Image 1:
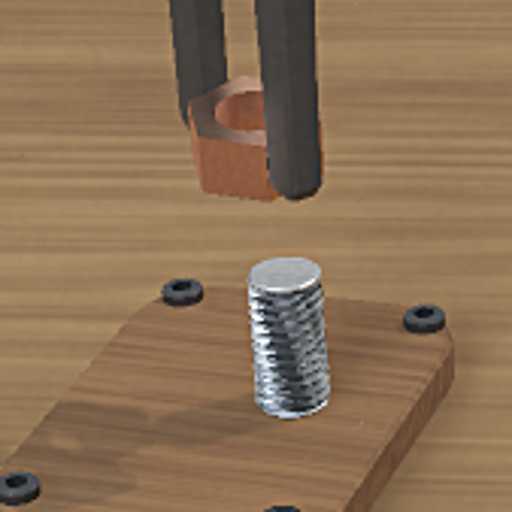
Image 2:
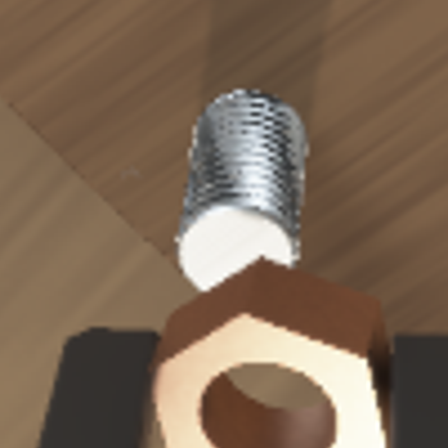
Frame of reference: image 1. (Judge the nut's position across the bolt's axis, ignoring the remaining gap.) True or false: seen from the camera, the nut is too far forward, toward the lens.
False
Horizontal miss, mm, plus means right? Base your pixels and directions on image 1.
-2 mm
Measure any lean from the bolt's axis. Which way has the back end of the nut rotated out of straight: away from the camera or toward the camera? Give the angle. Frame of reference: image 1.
Toward the camera, 7°
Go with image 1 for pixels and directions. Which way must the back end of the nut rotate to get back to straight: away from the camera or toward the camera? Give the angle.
Away from the camera, 7°
